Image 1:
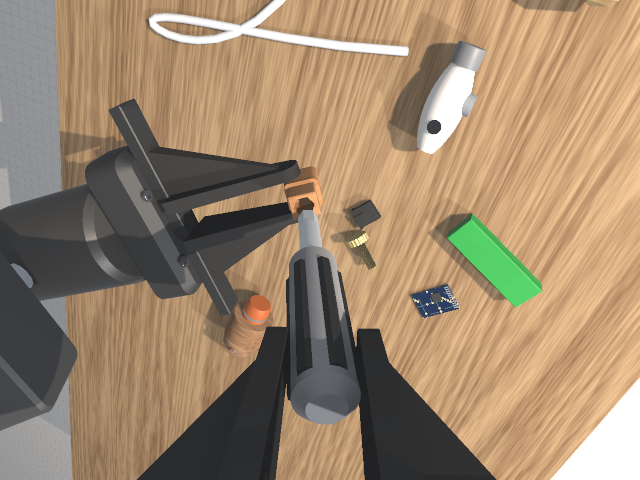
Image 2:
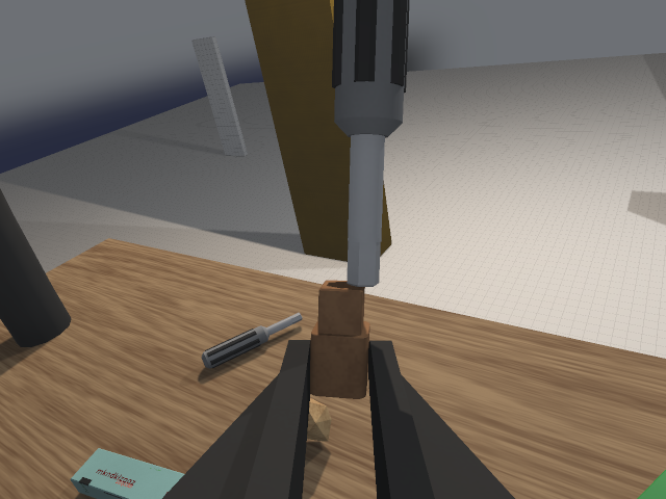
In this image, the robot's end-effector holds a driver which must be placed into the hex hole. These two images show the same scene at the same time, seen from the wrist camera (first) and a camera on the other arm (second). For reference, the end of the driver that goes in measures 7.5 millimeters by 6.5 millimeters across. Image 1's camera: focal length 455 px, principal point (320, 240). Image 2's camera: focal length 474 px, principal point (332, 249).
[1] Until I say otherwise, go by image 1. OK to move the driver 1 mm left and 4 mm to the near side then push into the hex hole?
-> No. Twist the driver 14° counterclockwise, as seen from its rear end. Then make that move, and guide it straight in.
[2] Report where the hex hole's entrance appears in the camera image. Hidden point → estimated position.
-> (304, 206)
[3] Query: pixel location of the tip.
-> (307, 217)
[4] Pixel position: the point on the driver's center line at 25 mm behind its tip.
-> (311, 249)
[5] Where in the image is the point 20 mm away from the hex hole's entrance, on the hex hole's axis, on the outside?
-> (305, 231)
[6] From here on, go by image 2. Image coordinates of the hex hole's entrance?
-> (342, 284)
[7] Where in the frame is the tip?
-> (363, 284)
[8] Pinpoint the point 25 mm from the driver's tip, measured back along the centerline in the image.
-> (366, 173)
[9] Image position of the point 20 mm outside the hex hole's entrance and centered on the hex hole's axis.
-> (345, 196)
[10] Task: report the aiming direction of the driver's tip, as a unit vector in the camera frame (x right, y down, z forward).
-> [-0.03, 0.99, 0.11]
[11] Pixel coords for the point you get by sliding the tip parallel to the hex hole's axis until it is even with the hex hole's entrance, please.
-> (362, 285)
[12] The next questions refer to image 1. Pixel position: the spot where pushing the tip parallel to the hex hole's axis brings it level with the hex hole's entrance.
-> (307, 216)
